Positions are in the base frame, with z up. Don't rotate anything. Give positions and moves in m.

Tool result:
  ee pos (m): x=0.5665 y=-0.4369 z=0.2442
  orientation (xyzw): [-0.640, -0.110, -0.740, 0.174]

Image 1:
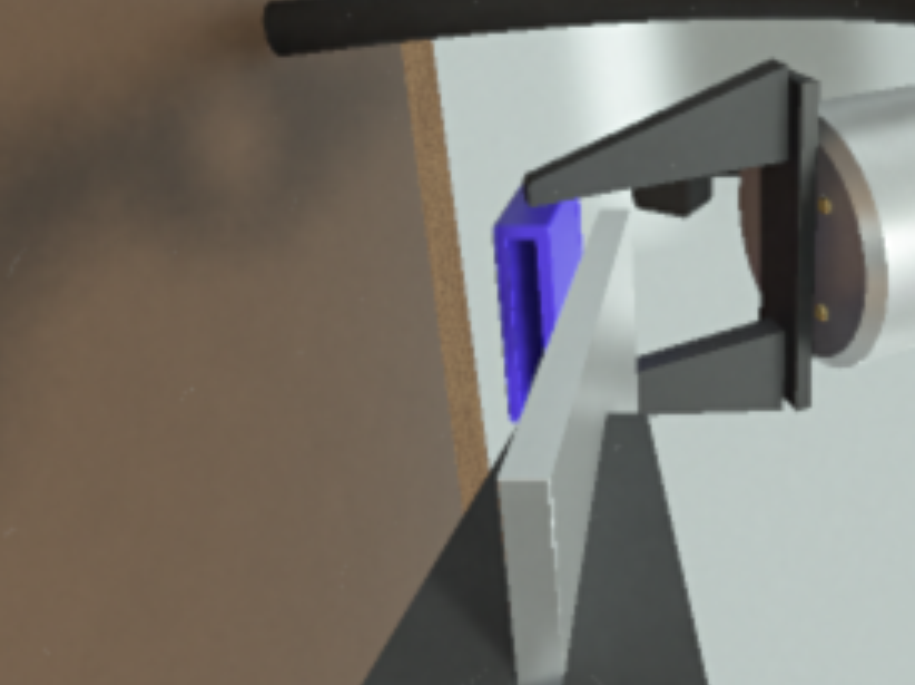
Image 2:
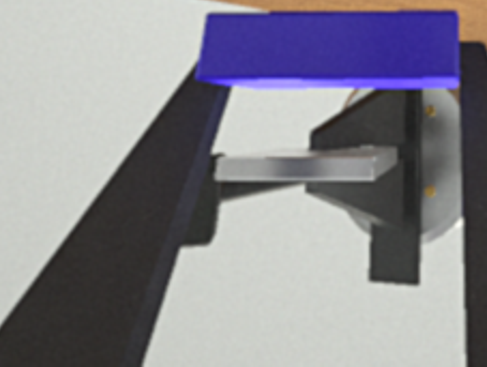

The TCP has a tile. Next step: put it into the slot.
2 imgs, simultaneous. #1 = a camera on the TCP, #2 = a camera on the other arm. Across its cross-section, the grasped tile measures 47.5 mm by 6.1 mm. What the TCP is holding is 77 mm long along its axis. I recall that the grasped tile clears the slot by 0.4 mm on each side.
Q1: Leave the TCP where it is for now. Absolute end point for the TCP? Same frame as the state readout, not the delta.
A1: x=0.5665 y=-0.4369 z=0.2442
